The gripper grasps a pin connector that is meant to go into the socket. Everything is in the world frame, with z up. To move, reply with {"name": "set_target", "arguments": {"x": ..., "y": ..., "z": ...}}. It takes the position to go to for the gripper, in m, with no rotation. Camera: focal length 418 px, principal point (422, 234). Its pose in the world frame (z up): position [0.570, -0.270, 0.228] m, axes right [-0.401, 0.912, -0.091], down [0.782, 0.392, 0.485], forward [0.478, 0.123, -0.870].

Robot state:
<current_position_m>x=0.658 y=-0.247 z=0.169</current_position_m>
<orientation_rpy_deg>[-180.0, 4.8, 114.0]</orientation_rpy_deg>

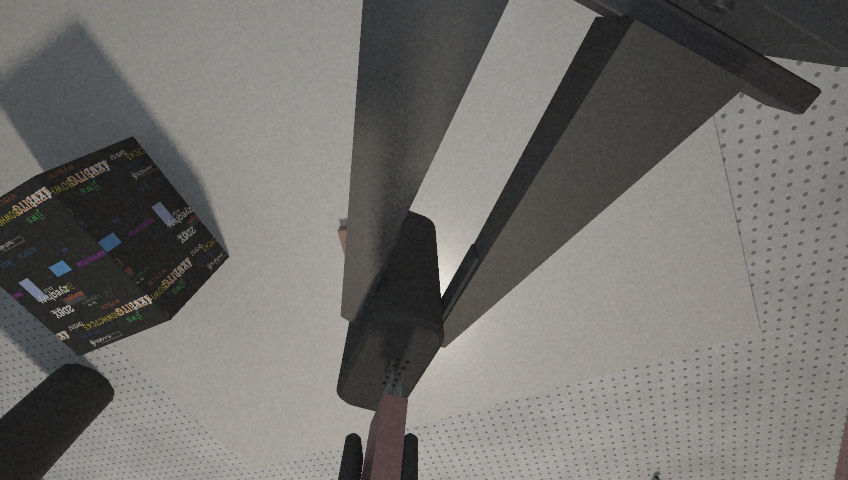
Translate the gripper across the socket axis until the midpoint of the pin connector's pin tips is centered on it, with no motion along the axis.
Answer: {"name": "set_target", "arguments": {"x": 0.658, "y": -0.246, "z": 0.169}}
